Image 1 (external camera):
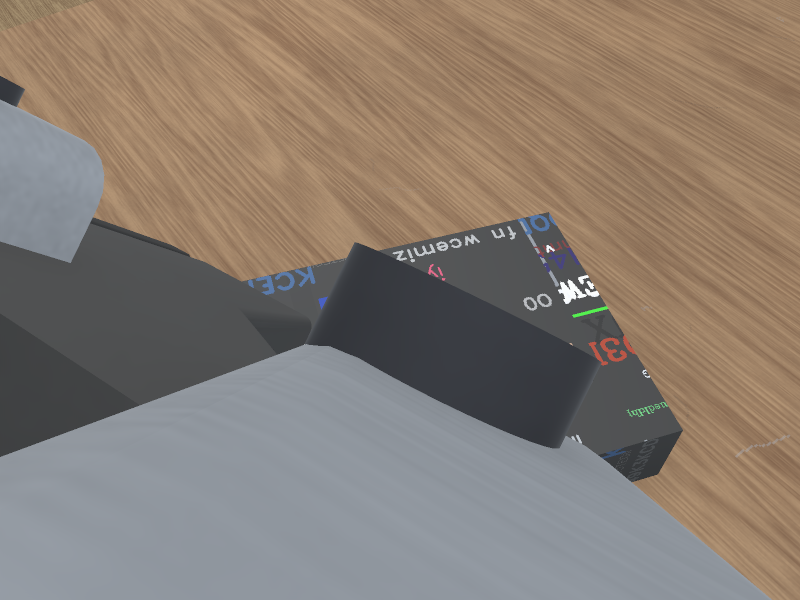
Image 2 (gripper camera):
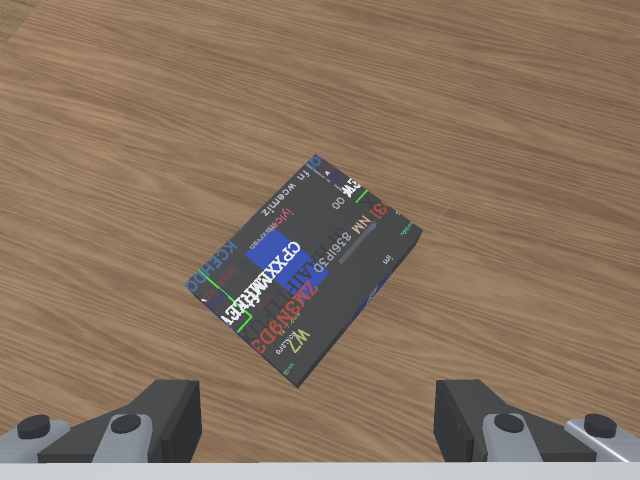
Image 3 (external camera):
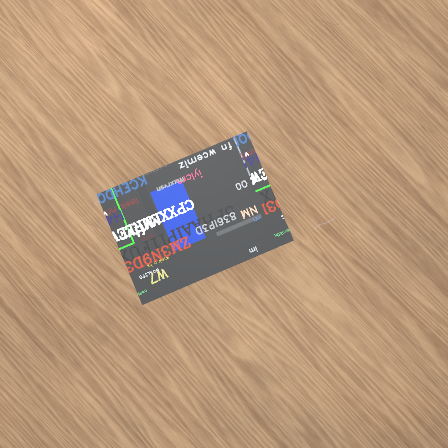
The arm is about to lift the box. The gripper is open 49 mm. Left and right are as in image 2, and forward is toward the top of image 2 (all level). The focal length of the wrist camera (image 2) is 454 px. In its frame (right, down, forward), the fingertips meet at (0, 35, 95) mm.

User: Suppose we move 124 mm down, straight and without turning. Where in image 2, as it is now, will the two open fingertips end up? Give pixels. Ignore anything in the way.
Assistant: (264, 420) and (370, 420)

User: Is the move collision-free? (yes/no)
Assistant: yes
